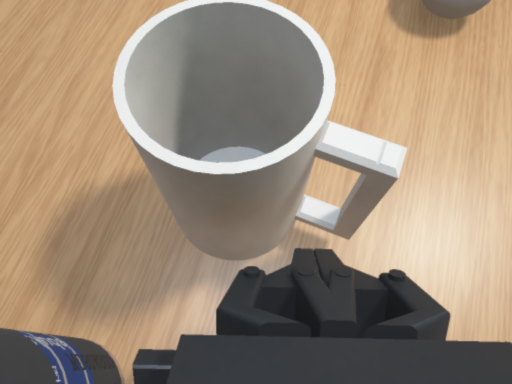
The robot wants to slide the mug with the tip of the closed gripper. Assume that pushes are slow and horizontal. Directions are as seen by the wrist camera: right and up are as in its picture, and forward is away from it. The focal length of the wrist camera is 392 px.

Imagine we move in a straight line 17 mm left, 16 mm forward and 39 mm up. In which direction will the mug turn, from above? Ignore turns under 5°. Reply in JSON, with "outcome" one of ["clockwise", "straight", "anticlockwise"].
{"outcome": "straight"}

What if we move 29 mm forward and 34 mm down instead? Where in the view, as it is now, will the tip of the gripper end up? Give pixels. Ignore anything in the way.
[301, 347]

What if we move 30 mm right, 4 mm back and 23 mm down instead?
[404, 351]

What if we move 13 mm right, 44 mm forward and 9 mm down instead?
[325, 277]

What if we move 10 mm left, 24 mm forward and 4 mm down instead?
[277, 275]

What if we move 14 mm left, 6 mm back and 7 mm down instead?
[269, 305]

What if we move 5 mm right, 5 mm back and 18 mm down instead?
[327, 337]

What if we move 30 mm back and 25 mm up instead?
[327, 210]

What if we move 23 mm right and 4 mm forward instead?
[373, 277]
